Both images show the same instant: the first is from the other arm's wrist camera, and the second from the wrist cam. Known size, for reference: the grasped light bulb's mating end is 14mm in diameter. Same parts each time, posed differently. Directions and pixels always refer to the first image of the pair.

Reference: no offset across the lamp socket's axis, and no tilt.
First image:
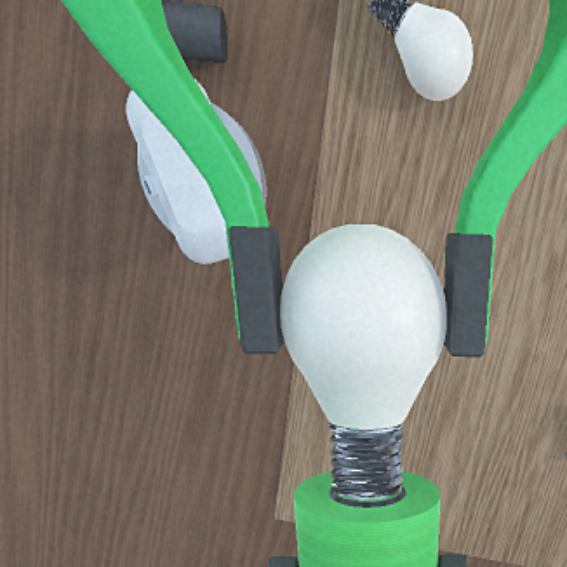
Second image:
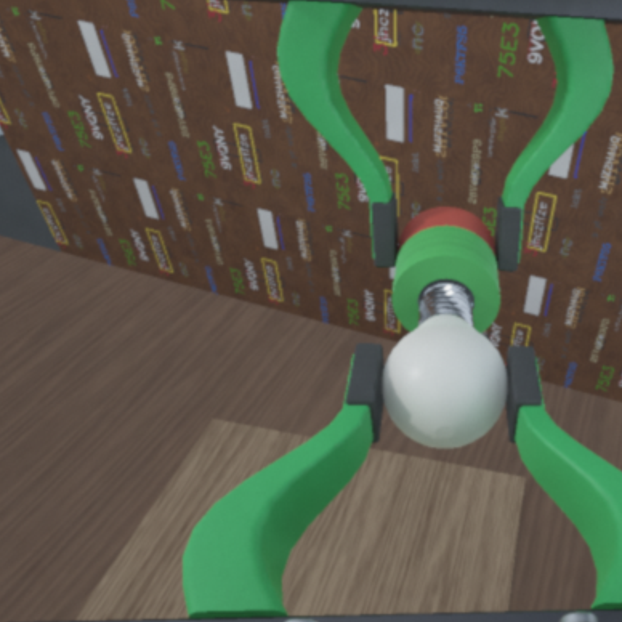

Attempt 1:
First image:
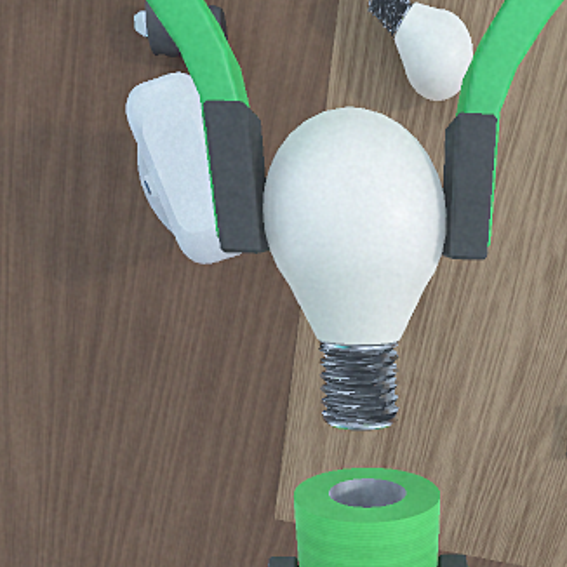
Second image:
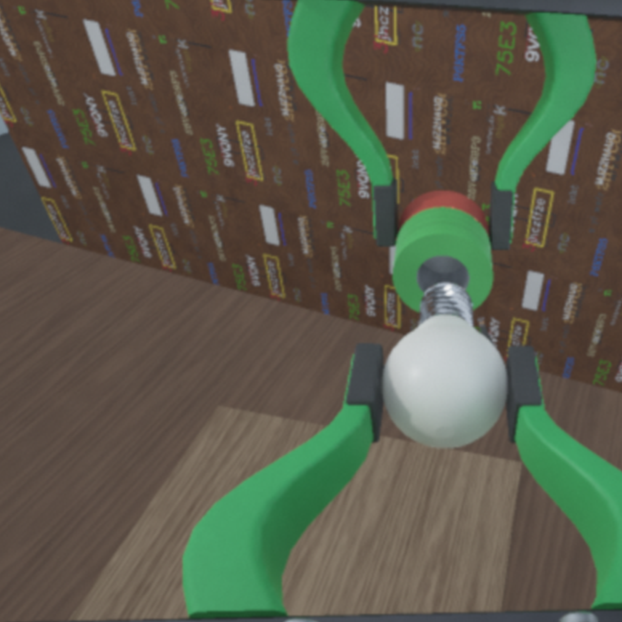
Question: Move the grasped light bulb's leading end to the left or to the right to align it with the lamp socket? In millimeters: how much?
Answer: 1.1 mm right
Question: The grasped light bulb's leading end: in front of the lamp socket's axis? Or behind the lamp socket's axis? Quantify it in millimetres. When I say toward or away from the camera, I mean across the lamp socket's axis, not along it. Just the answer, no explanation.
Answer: 2.0 mm in front
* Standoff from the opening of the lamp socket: 14.6 mm

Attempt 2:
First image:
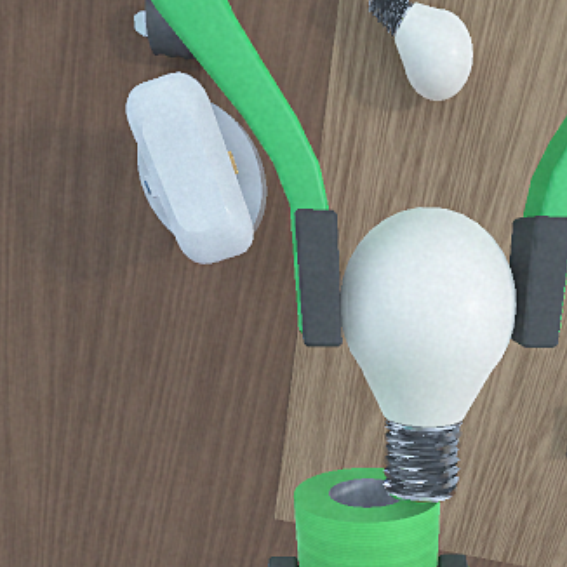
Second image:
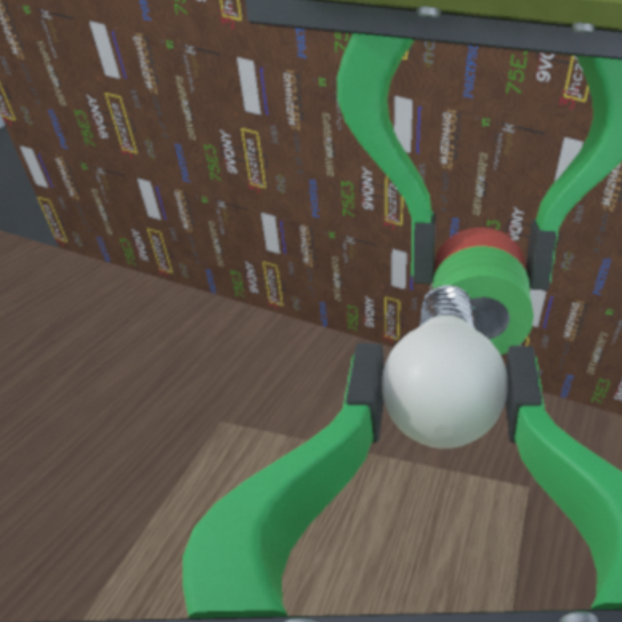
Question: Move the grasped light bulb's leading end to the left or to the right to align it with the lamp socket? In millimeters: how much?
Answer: 10.1 mm left
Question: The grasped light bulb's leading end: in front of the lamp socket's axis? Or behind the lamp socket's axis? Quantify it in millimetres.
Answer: 5.5 mm in front
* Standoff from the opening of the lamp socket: 2.8 mm

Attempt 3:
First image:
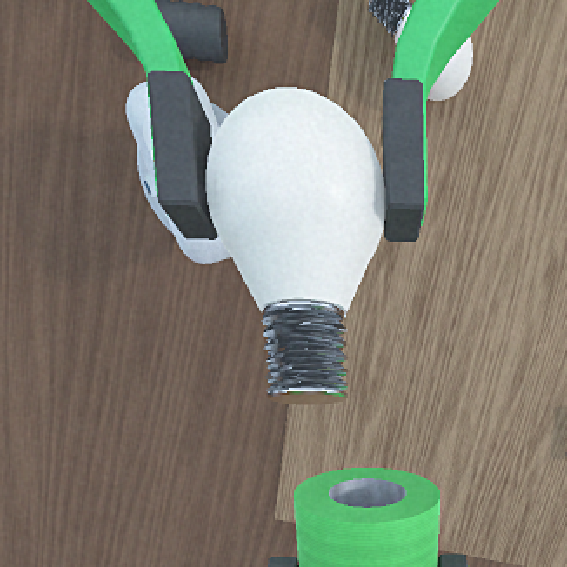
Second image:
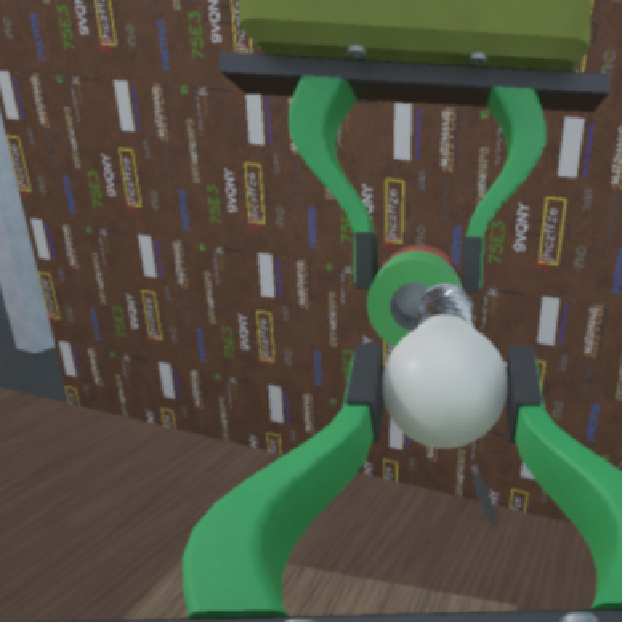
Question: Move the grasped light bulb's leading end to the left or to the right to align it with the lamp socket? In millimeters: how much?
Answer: 10.0 mm right
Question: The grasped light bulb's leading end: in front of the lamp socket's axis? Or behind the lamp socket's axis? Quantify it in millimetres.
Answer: 6.4 mm in front
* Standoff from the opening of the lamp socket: 19.4 mm

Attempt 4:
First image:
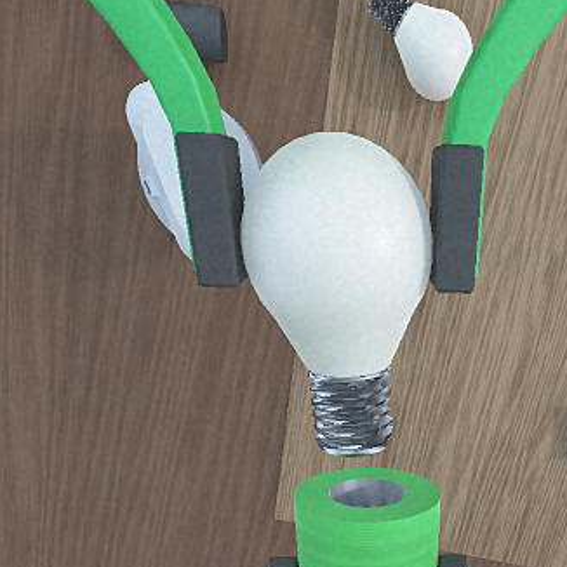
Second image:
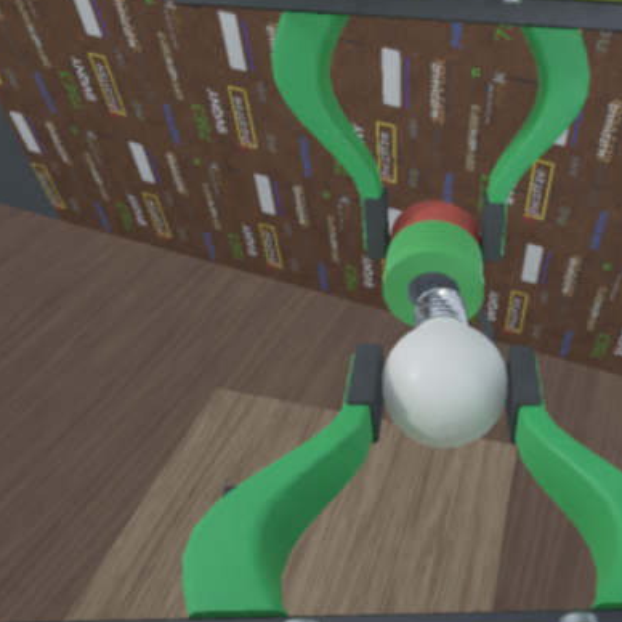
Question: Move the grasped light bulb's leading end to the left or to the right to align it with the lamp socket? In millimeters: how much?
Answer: 2.2 mm right
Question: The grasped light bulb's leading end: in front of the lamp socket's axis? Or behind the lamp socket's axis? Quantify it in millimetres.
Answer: 4.0 mm in front
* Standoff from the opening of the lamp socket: 11.4 mm

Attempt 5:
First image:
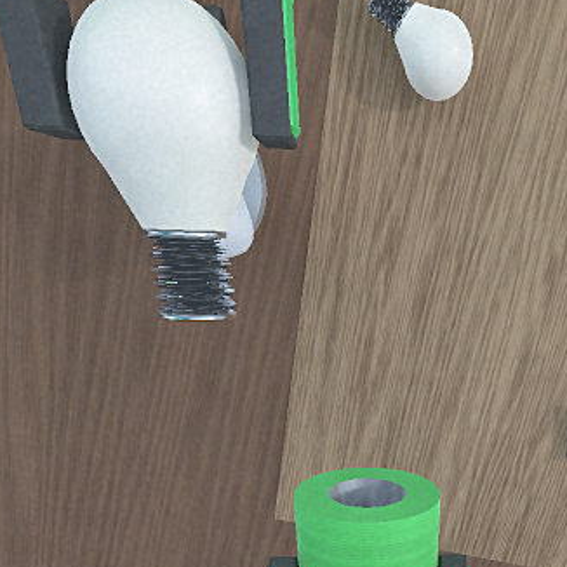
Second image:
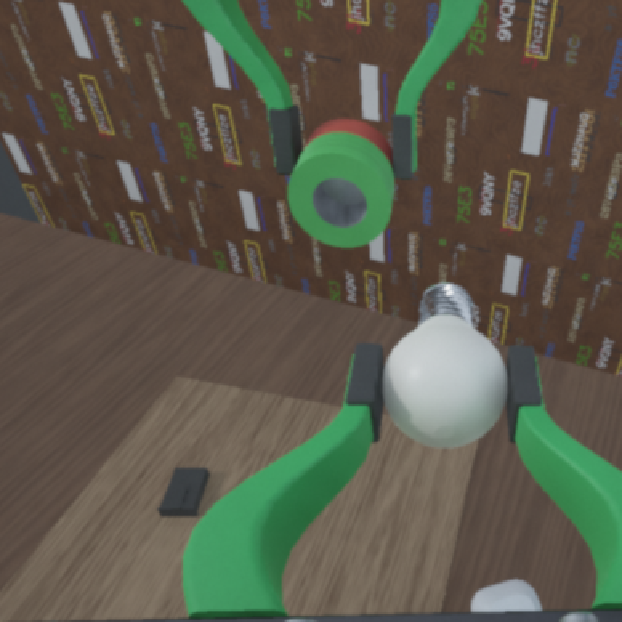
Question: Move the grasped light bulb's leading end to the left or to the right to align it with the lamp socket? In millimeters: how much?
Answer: 28.6 mm right
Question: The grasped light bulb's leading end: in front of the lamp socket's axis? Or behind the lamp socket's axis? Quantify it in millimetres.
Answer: 16.1 mm behind
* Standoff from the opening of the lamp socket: 29.5 mm
